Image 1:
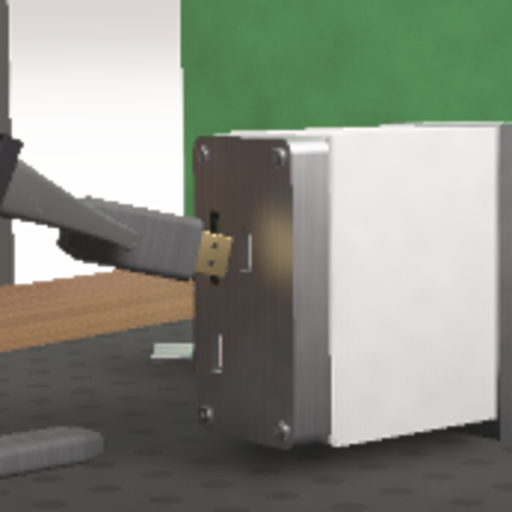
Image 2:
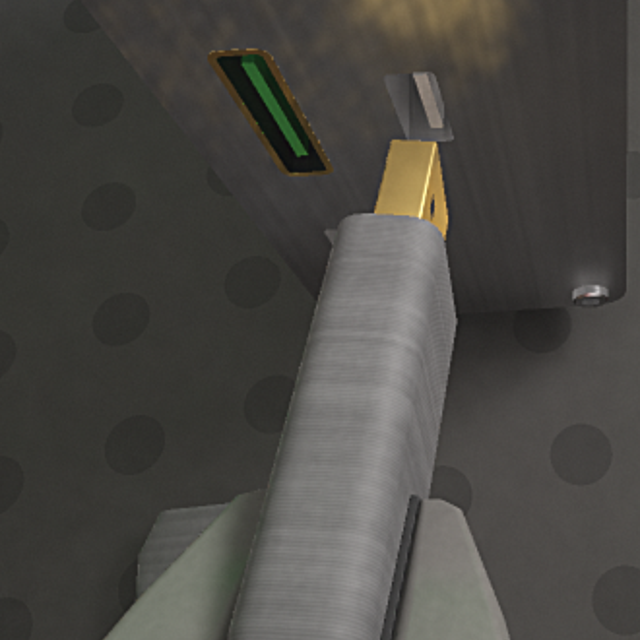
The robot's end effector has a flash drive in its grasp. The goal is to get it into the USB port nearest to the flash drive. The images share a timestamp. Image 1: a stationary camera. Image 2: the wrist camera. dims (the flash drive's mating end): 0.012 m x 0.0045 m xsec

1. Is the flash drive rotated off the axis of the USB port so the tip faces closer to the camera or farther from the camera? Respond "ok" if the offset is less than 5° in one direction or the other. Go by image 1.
ok

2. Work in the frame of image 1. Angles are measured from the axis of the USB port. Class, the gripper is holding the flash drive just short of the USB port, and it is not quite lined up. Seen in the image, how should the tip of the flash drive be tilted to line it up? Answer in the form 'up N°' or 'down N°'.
up 13.9°

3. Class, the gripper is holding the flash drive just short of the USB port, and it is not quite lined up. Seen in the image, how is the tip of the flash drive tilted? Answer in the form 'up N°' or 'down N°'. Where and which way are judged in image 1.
down 13.9°

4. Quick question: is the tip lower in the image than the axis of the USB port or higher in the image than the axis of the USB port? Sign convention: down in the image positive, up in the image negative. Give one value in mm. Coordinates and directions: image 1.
1

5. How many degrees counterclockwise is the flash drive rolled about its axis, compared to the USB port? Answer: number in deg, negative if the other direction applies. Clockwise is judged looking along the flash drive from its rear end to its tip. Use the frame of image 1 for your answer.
-3.5

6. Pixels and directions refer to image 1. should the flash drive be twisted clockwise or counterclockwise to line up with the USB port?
counterclockwise

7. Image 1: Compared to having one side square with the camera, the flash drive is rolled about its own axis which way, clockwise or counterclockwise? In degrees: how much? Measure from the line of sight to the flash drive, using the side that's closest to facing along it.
Hard to tell from this view: probably between 23.0° clockwise and 5.0° counterclockwise. A closer look or another angle would help.
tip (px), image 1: (225, 256)
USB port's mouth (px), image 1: (246, 251)
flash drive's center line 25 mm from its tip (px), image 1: (153, 242)
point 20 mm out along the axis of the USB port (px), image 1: (192, 256)
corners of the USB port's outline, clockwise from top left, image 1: (240, 229), (251, 230), (251, 273), (240, 271)
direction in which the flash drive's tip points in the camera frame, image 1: [0.84, 0.17, 0.52]
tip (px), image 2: (421, 181)
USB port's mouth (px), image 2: (420, 109)
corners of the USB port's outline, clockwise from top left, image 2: (381, 75), (433, 71), (454, 140), (408, 143)
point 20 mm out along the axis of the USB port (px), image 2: (417, 285)
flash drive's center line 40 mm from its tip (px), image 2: (341, 564)
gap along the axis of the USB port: 8 mm
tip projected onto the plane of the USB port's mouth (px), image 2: (422, 115)
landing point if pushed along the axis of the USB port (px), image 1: (246, 254)

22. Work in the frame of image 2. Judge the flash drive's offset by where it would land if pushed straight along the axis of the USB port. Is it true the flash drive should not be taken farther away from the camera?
Yes
